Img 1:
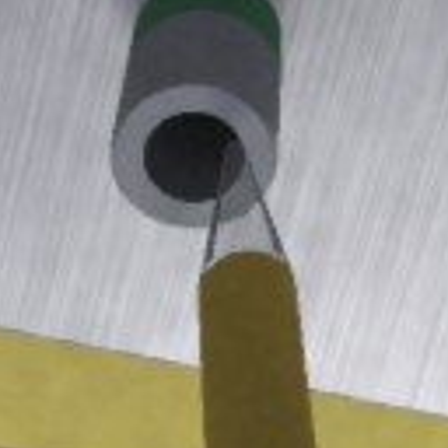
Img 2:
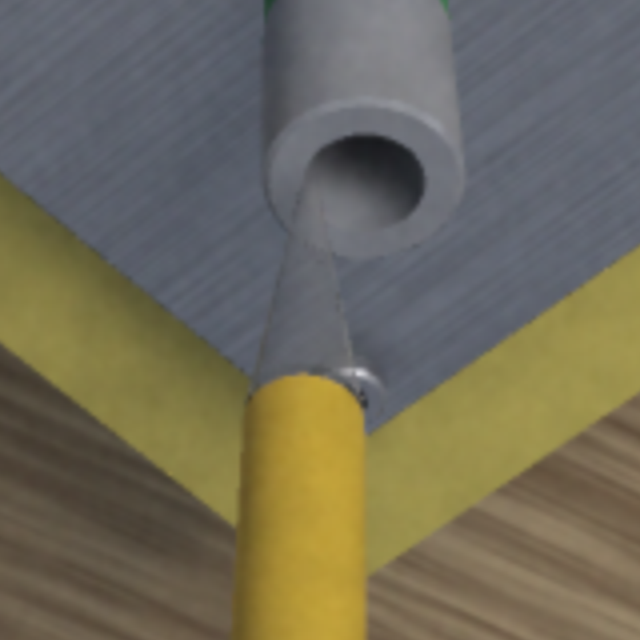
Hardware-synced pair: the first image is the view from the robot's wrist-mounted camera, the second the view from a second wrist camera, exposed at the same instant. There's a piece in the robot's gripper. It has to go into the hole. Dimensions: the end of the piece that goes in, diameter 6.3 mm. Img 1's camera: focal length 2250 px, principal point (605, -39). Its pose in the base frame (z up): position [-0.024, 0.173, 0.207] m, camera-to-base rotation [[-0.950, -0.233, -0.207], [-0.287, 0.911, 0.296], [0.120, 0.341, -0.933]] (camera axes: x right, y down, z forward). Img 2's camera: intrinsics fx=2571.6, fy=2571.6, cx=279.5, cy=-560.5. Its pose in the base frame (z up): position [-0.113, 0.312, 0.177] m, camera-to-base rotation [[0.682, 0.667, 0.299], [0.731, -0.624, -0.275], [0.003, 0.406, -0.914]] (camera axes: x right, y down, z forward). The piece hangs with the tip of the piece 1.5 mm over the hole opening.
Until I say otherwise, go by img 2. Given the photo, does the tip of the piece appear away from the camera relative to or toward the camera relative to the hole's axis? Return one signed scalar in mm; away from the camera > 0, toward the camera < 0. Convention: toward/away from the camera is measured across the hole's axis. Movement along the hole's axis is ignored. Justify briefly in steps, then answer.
Img 2: tip at (309, 193), hole at (364, 183)
Img 1: tip at (235, 147), hole at (194, 157)
Let g be the gap along the axis, d the offset away from img 2's camera, and s the offset to the right in img 2
s ≈ -3.4 mm
In img 2 it looks 0.4 mm out along the axis: 0.64 g + 0.76 d + 0.01 s = 0.4
In img 1 it looks -1.0 mm out along the axis: 0.42 g - 0.67 d + 0.61 s = -1.0
Solving: g = 1.5 mm, d = -0.7 mm
Final answer: -0.7
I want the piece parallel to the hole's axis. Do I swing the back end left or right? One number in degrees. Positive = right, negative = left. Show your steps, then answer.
Tip at (309, 193)
30 mm back along its center line: (300, 557)
If it were straight, that would be at (317, 599)
The difference has a component of 15.0 px left
At about 20.15 px/mm, that's 15.0 / 20.15 = 0.7 mm
Its back end leans asin(0.7 / 30) = 1° that way, so its tip points right
Final answer: 1
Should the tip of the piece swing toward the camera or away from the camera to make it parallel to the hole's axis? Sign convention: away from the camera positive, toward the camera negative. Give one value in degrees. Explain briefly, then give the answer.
If it were straight, the piece would be seen about 40° from end-on
It's seen about 35° from end-on
Its back end leans 40 - 35 = 5° toward the camera, so its tip points away from the camera
Final answer: -5
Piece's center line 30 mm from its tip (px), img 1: (254, 374)
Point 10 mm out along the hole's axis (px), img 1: (186, 217)
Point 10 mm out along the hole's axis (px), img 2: (369, 299)
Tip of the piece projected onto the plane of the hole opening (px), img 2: (308, 177)
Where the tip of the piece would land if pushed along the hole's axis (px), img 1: (235, 139)
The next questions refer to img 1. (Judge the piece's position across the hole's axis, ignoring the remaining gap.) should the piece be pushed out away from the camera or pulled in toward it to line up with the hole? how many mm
pushed out away from the camera, 1.8 mm
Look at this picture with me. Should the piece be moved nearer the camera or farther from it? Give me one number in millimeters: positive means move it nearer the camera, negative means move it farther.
-1.8 mm
